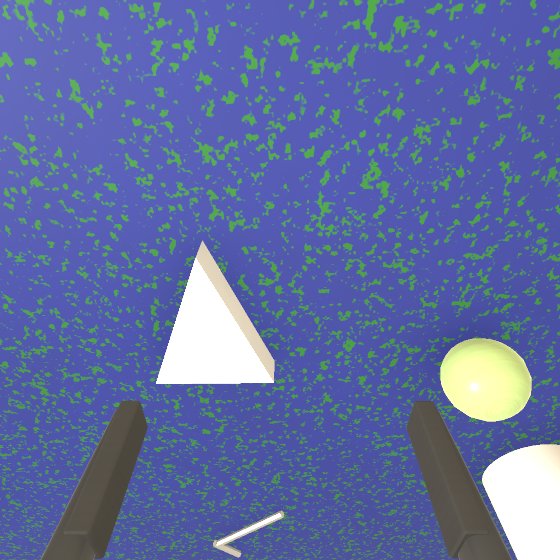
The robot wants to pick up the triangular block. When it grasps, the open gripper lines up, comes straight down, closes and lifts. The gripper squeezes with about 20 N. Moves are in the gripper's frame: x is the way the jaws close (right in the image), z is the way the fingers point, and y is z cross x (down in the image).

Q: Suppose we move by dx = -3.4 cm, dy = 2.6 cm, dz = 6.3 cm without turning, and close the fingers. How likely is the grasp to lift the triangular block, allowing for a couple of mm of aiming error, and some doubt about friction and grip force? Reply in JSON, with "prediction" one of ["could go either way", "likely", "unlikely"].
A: {"prediction": "could go either way"}
